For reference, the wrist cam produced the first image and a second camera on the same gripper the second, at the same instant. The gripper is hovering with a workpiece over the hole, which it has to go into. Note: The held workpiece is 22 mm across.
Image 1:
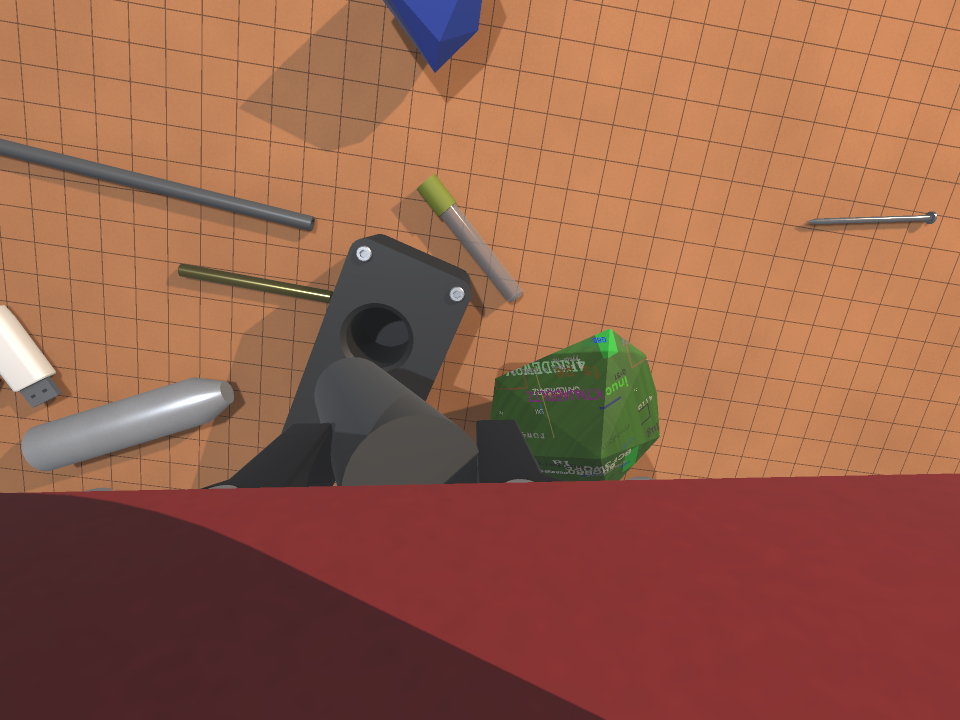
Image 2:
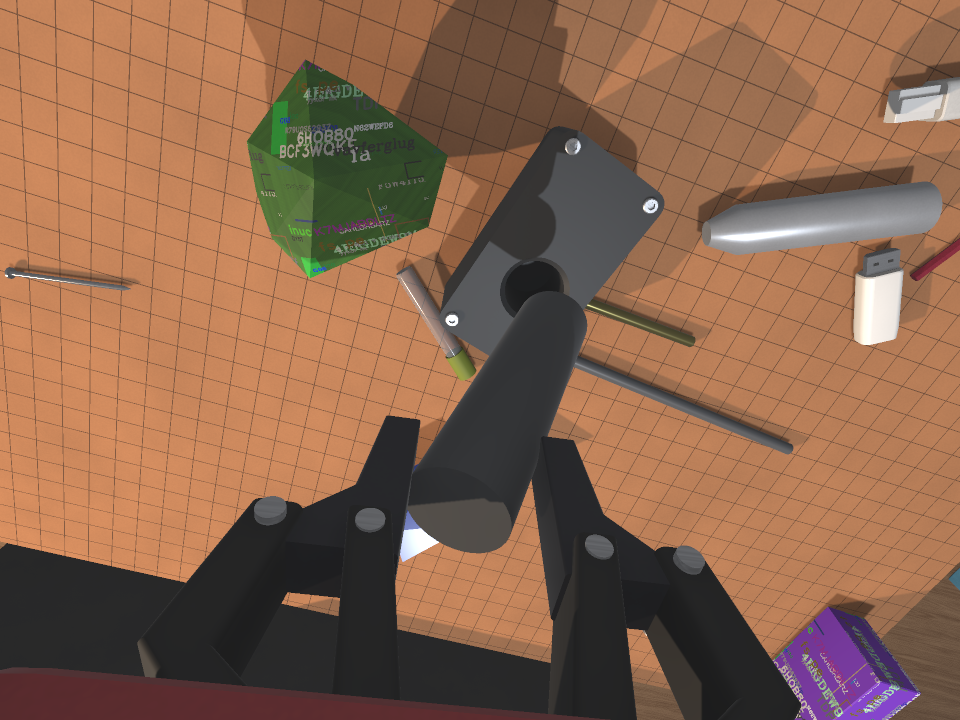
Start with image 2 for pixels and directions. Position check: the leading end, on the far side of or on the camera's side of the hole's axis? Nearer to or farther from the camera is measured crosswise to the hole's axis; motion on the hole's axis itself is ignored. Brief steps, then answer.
Image 2: leading end at (552, 323), hole at (534, 291)
Image 1: leading end at (353, 393), hole at (376, 339)
Let g be the gap along the axis, d the offset away from image 2's camera, and s the offset to the right in image 2
s ≈ 2.3 mm
In image 2 it looks 11.2 mm out along the axis: 0.34 g + 0.94 d - 0.02 s = 11.2
In image 1 it looks 17.3 mm out along the axis: 0.29 g - 0.4 d + 0.87 s = 17.3
Solving: g = 46.2 mm, d = -4.7 mm
=> camera's side
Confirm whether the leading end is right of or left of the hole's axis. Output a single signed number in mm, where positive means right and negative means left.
2.3
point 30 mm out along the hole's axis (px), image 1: (361, 361)
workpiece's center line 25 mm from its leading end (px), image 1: (364, 410)
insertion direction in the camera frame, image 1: [-0.02, -0.27, 0.96]
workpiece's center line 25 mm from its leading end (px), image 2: (531, 363)
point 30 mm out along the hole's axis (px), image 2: (543, 319)
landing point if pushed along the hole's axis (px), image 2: (537, 278)
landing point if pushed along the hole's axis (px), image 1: (378, 352)
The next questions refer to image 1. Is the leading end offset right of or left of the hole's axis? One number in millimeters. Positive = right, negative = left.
0.3
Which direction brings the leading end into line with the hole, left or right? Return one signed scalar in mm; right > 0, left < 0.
-0.3
